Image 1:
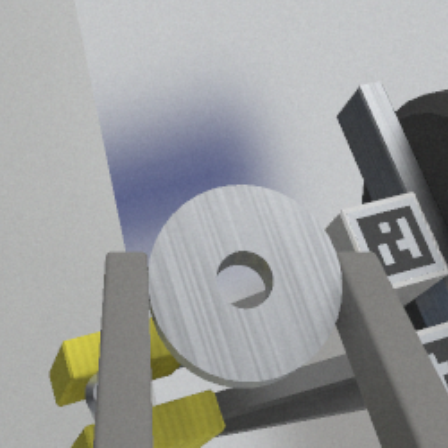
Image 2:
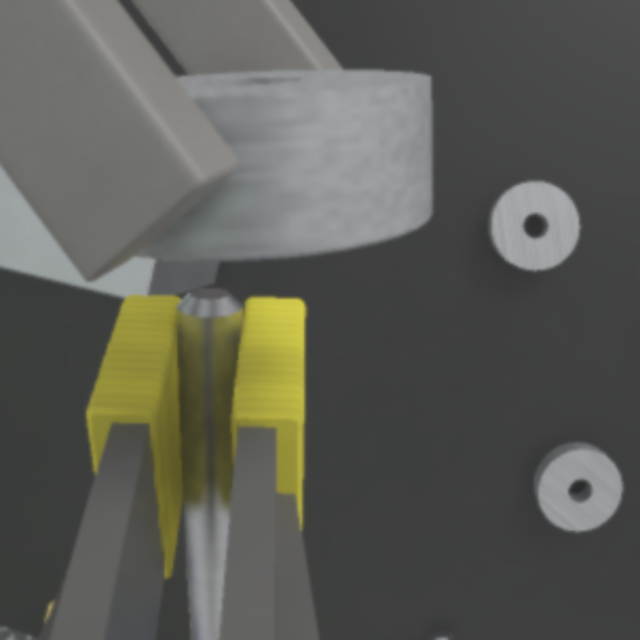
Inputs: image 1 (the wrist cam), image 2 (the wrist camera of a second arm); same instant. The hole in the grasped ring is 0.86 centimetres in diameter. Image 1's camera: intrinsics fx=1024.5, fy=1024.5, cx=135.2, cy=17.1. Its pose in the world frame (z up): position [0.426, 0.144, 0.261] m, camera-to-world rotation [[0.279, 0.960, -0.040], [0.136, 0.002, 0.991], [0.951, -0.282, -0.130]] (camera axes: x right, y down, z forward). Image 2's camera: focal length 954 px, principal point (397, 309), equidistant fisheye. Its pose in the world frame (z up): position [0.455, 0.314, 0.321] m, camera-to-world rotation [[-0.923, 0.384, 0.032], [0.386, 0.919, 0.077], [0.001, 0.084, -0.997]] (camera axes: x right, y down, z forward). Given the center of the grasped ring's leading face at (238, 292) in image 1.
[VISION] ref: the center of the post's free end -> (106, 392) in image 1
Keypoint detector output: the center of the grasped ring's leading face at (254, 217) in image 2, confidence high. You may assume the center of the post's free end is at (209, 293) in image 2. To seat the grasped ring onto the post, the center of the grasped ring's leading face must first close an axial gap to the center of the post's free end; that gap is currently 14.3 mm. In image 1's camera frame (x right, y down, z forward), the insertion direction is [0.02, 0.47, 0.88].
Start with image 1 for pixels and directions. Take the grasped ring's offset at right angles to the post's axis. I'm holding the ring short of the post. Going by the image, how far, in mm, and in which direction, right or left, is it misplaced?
22 mm, right
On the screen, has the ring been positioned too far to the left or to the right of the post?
It has been positioned too far to the right.
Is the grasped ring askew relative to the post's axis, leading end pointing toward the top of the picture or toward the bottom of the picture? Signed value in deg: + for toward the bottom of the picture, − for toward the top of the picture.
-4
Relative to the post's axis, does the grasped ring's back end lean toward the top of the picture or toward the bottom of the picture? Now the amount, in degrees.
4° down
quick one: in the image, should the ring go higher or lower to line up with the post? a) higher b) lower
b
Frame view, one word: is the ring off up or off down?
up
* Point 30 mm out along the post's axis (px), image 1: (96, 359)
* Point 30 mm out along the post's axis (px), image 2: (213, 20)
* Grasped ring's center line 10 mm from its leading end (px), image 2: (249, 96)
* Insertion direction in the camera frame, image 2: [-0.05, 0.95, 0.31]
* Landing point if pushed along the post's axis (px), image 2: (253, 378)
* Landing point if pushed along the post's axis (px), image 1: (233, 312)
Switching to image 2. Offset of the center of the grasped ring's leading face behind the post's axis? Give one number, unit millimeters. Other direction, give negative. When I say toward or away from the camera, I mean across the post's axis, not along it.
-25
